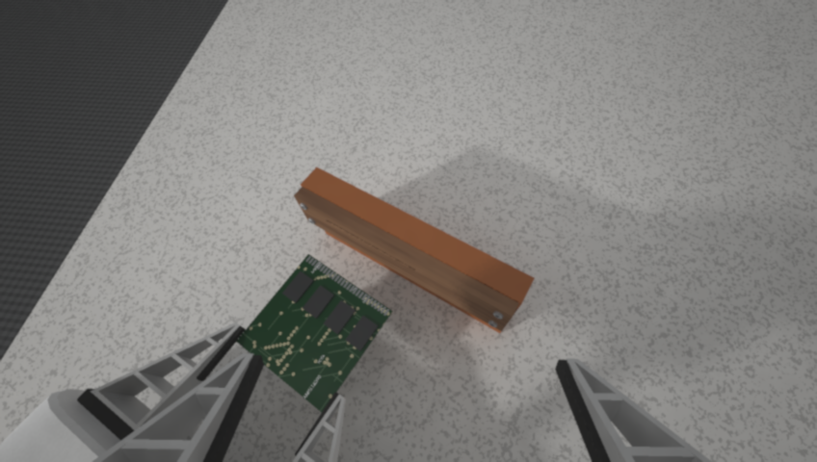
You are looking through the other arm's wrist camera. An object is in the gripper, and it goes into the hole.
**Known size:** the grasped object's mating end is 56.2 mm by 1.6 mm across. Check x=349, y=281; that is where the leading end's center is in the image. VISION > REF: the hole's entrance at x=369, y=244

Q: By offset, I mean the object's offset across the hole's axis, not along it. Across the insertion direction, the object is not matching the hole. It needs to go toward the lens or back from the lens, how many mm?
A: Toward the lens, 7.9 mm.

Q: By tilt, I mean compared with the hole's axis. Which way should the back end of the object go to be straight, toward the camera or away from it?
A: Toward the camera, by 5°.

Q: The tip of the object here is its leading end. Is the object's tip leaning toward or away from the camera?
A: It's leaning toward the camera.
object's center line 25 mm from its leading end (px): x=318, y=321
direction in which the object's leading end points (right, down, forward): [0.56, -0.77, 0.30]
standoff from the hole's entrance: 20.2 mm
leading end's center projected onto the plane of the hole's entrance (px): x=371, y=251
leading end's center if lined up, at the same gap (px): x=345, y=275
